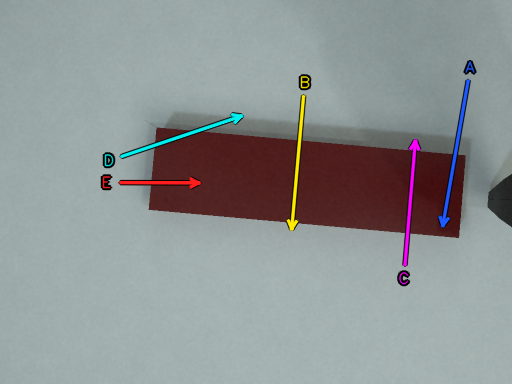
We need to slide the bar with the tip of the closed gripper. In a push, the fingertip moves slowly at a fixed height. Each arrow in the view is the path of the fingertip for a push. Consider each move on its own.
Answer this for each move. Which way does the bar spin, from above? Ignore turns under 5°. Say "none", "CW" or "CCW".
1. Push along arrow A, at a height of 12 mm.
CW
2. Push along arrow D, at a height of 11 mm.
CW
